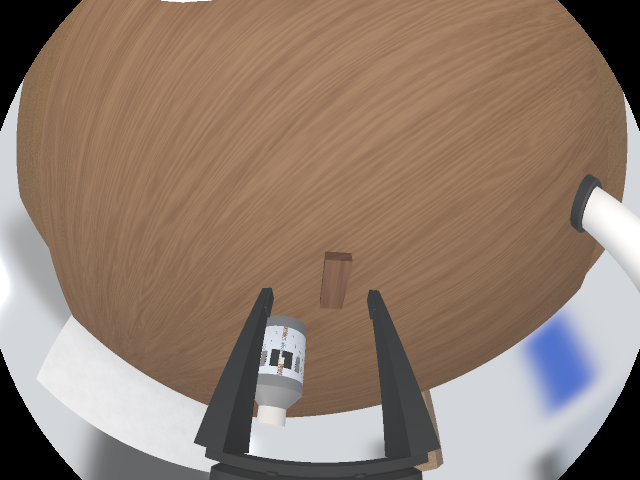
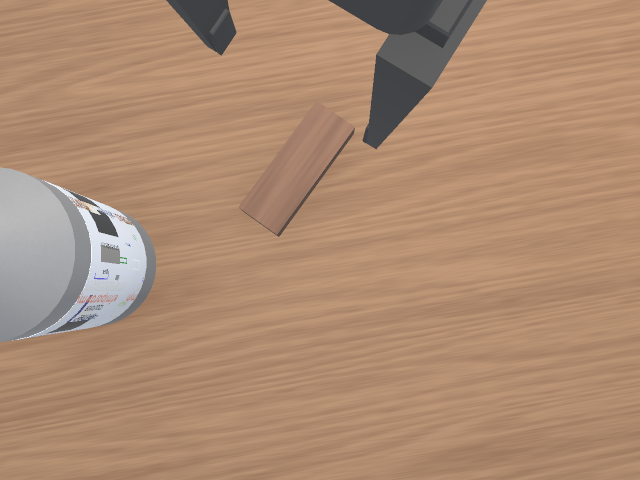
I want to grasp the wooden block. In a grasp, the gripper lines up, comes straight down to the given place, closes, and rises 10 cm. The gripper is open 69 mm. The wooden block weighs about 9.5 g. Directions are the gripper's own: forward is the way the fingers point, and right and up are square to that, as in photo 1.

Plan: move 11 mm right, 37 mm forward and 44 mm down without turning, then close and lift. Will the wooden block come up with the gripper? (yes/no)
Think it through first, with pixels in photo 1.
Open fingertips: (296, 296) and (365, 296)
Their height above the table: 5 mm
Way in: clear.
The fingers overlap it by 6 mm from their tips.
Width at the pads: 22 mm
Once gripped, the pads press on it head-on.
Weight: about 9.5 g
Center of mass: (334, 283), 20 mm horizontally from the middle of where it's gripped
The pads can hold that.
Answer: yes

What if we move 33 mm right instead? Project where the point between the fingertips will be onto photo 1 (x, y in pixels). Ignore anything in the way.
(366, 294)

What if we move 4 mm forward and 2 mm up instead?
(320, 288)
